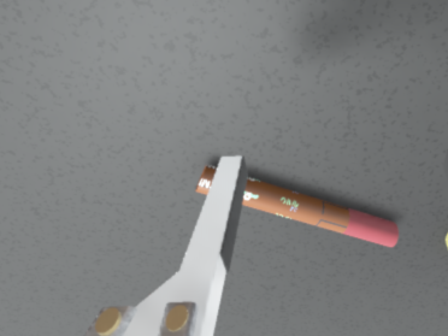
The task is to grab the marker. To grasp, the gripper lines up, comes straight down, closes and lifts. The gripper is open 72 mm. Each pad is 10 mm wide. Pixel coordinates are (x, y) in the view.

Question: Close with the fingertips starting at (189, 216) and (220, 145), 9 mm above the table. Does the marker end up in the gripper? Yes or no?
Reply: Yes
